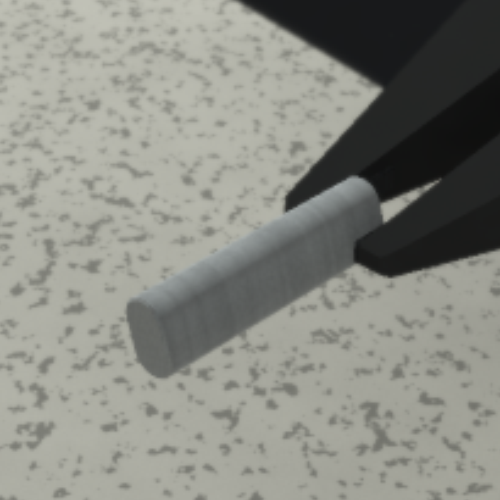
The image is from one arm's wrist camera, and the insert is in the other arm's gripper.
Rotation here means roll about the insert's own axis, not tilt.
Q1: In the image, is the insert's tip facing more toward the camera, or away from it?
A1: toward
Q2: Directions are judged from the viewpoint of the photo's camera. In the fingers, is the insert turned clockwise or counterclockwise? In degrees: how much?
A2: 18 degrees counterclockwise
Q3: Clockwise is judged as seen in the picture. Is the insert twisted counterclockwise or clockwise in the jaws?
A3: counterclockwise
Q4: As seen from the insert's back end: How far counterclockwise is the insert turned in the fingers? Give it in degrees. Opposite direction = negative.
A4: -18
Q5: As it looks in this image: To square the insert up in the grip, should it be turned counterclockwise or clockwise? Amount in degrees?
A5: 18 degrees clockwise
